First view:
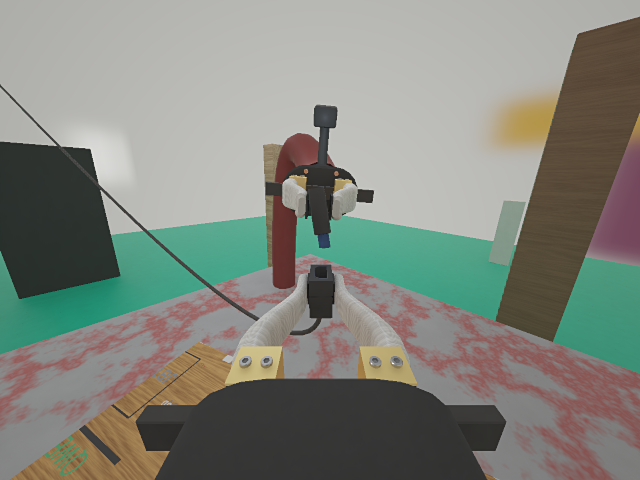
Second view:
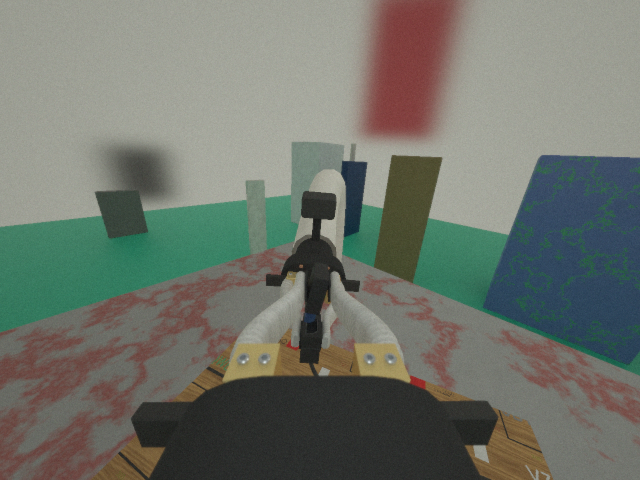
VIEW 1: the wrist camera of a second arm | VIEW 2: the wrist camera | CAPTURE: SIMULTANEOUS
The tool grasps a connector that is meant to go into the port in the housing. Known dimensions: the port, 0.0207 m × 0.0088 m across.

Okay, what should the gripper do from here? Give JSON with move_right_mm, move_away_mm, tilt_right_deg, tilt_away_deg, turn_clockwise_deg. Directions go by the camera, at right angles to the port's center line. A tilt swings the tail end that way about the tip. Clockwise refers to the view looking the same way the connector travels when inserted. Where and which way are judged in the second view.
{"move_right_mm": 2.7, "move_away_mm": 8.1, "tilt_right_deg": -9, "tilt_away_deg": 3, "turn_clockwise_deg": 0}
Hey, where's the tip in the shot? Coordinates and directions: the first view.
(324, 244)
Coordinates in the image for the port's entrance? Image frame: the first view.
(320, 271)
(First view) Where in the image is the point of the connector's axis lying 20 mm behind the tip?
(320, 218)
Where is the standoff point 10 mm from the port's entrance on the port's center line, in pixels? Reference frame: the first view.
(320, 259)
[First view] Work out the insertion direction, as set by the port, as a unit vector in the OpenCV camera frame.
[0.00, 0.96, 0.27]
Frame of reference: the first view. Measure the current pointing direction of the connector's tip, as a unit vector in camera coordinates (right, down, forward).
[0.15, 0.97, 0.20]
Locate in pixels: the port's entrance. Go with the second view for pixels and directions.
(311, 324)
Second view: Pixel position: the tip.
(309, 313)
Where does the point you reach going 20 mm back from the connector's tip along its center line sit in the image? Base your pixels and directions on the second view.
(315, 294)
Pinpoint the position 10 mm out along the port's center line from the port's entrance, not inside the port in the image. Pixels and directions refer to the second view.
(312, 315)
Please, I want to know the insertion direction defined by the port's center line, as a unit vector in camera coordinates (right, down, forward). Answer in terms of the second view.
[-0.09, 0.93, 0.34]
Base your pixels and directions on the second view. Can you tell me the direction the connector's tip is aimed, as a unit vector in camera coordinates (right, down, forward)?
[-0.23, 0.89, 0.39]
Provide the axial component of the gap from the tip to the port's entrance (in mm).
18.4
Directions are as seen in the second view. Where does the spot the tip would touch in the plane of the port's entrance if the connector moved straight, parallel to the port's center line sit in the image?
(308, 331)
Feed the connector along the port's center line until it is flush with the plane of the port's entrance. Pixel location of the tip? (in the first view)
(324, 267)
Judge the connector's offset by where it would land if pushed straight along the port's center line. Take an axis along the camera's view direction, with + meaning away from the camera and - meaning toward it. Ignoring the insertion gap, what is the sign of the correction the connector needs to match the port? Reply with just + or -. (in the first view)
-
